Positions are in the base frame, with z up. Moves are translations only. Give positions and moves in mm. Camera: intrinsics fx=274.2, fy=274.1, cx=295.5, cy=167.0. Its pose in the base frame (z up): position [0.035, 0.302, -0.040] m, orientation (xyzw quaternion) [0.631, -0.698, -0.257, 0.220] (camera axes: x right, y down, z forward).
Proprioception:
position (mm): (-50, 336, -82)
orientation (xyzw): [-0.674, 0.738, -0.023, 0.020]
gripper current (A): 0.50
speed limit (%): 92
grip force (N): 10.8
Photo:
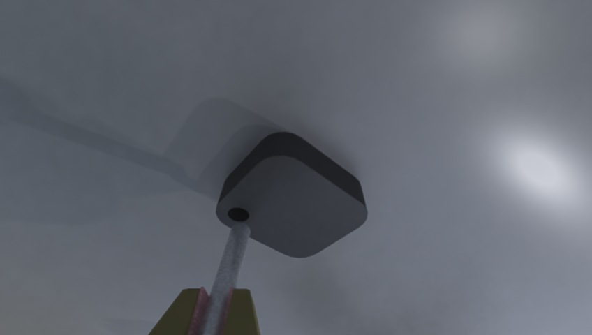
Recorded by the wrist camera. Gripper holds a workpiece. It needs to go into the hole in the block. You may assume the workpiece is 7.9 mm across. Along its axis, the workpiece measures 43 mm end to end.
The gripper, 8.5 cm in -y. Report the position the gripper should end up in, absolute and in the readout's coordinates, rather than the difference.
(-50, 251, -82)

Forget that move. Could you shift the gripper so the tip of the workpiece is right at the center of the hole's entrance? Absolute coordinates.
(-45, 337, -84)
